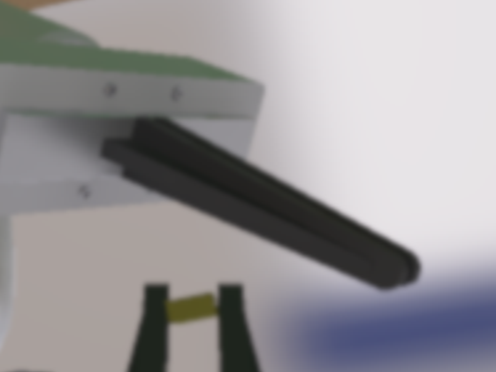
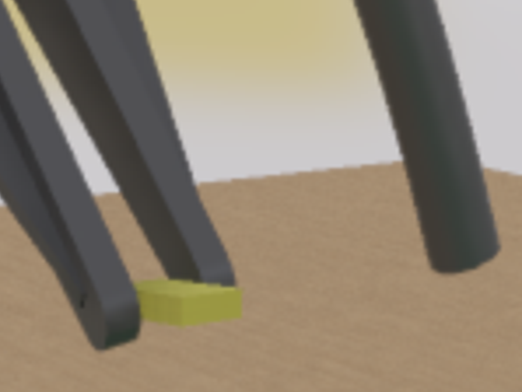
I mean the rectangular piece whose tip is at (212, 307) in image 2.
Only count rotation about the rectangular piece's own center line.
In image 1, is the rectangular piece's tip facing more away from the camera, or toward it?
Away
